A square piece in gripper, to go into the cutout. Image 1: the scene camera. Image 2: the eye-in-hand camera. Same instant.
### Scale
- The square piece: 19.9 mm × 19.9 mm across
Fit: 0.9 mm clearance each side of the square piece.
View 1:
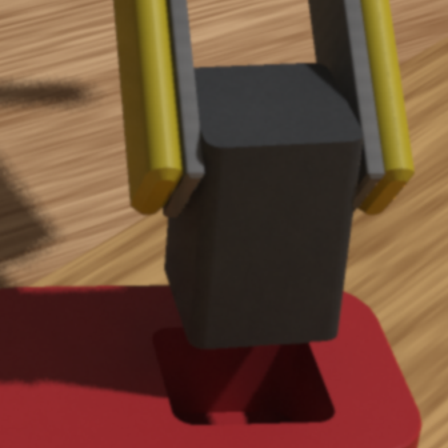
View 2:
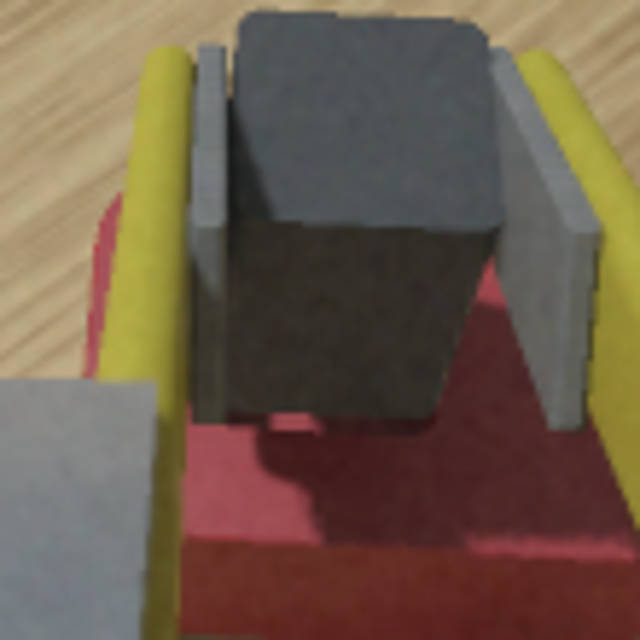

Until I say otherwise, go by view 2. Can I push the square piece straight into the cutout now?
No. Move the square piece 3.8 mm away from the viewer. Then push it straight in.
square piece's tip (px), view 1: [249, 299]
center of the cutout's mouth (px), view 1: [241, 373]
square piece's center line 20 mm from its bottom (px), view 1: [262, 172]
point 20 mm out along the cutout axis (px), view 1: [258, 247]
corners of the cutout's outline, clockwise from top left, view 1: [148, 327], [302, 325], [340, 422], [175, 426]
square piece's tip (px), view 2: [321, 314]
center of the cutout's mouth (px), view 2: [322, 327]
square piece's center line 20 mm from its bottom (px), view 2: [349, 190]
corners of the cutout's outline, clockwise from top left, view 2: [212, 224], [433, 235], [440, 438], [202, 426]
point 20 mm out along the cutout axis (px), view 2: [340, 215]
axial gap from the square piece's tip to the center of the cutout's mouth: 9.3 mm
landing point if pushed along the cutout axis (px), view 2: [313, 362]
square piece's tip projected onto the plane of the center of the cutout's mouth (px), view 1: [241, 356]
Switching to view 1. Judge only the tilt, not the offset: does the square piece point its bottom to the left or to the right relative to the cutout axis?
right
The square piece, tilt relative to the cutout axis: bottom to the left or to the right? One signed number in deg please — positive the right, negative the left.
2
